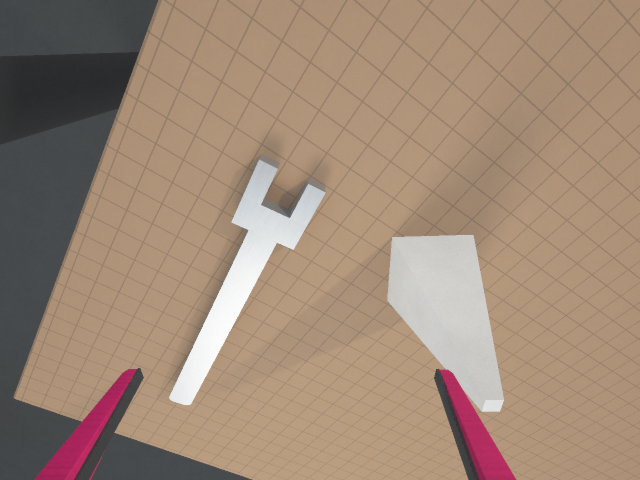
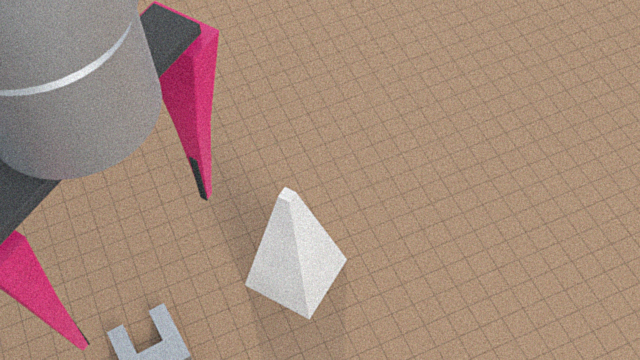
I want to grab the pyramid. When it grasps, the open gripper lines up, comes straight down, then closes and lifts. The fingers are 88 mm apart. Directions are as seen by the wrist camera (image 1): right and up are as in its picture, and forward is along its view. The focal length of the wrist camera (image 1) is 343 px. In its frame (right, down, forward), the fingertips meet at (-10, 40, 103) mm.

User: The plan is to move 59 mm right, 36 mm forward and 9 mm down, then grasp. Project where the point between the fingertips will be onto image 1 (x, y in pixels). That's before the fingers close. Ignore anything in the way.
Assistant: (440, 360)

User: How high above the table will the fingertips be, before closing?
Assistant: 72 mm

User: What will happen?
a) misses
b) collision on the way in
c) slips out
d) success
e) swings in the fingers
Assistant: d
